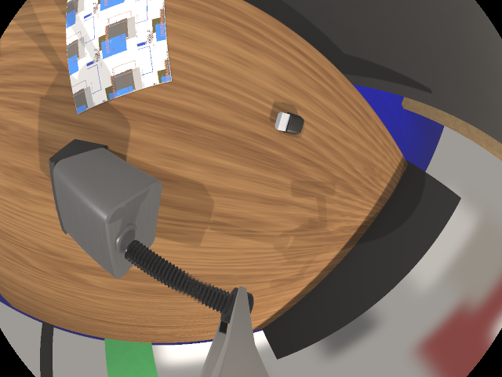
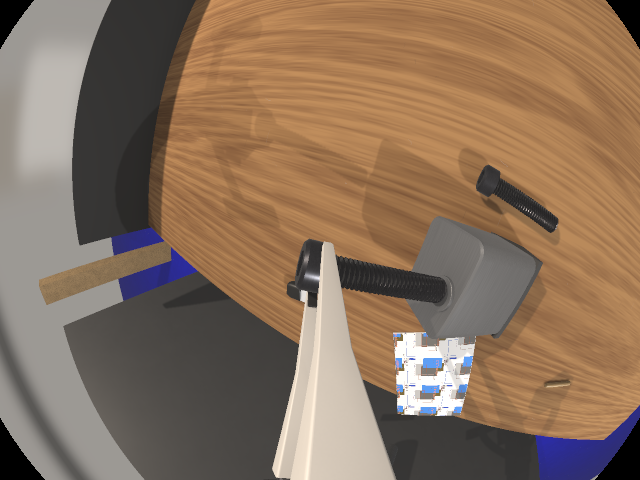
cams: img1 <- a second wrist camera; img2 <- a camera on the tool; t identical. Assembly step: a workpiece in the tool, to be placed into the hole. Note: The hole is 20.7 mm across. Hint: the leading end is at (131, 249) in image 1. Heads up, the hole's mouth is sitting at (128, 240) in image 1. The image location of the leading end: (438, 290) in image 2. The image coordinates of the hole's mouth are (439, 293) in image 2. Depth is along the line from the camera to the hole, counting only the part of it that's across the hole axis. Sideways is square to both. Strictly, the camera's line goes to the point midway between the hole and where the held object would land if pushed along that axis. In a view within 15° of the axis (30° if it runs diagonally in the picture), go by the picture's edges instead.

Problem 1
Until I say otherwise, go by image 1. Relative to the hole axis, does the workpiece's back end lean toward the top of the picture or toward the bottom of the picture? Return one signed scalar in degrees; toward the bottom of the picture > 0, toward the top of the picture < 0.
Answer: 1
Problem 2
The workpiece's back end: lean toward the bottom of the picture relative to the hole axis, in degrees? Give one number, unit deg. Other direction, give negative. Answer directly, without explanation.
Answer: 1
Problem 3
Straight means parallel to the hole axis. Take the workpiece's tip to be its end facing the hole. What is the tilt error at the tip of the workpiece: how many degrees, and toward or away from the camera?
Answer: 2° toward the camera
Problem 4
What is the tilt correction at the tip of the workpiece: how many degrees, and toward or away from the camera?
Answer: 2° away from the camera
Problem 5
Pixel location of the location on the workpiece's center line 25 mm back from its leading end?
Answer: (155, 265)
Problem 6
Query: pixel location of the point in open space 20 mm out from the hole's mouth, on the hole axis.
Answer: (146, 252)
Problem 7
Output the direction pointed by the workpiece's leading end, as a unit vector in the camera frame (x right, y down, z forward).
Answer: [-0.89, -0.46, -0.02]
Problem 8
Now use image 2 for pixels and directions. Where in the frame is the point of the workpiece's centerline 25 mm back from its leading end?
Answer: (413, 286)
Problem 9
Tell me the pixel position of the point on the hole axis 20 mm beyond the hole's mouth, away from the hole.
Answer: (419, 291)
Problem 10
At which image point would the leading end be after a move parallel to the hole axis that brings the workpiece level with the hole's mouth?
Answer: (443, 290)
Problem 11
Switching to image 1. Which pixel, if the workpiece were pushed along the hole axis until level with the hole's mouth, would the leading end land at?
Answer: (126, 245)
